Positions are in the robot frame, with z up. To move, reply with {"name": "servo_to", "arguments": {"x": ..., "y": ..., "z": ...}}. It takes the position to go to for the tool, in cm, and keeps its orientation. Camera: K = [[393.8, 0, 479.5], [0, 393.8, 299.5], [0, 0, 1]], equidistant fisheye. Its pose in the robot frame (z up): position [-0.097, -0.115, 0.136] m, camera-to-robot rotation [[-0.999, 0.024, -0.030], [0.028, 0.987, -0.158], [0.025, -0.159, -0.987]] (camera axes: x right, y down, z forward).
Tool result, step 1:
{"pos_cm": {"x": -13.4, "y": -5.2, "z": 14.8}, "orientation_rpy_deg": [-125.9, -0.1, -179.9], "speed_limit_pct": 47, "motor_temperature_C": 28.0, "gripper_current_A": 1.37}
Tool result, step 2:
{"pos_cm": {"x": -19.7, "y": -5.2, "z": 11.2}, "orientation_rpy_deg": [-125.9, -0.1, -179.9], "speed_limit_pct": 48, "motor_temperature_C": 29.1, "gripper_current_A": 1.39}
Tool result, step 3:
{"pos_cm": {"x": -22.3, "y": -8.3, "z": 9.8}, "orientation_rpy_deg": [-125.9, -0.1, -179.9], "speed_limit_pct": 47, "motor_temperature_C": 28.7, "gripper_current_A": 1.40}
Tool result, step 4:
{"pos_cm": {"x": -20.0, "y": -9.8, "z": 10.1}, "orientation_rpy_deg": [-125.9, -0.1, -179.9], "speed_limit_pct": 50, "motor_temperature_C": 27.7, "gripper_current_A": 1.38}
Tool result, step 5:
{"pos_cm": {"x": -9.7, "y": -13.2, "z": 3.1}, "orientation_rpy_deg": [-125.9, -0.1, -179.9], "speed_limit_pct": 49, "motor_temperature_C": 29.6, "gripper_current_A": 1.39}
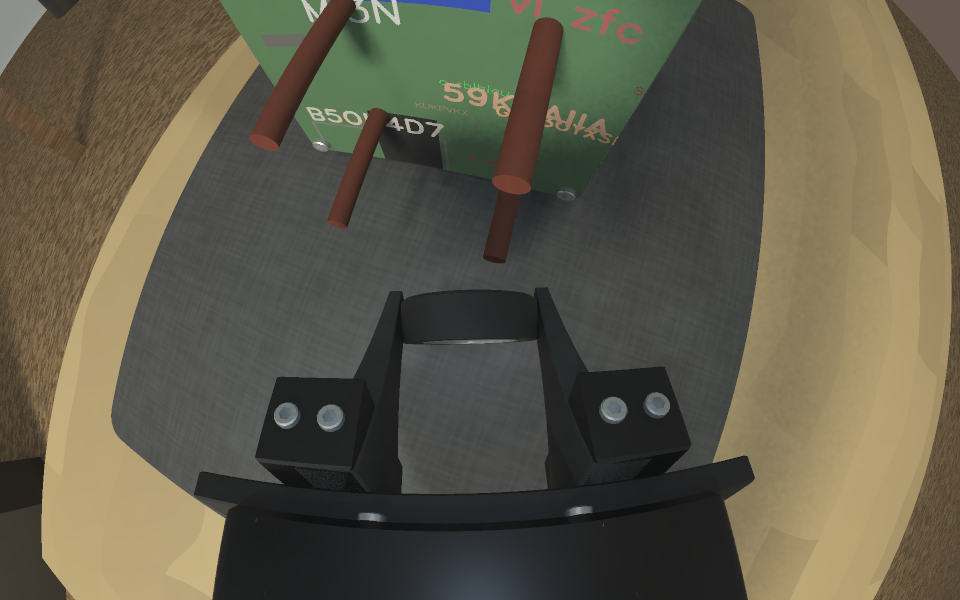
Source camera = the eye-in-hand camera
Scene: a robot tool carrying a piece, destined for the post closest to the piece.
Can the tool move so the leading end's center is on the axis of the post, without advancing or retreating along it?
{"name": "servo_to", "arguments": {"x": -10.1, "y": -13.1, "z": 3.6}}
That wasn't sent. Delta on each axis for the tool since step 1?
{"x": 3.7, "y": -8.0, "z": -11.7}
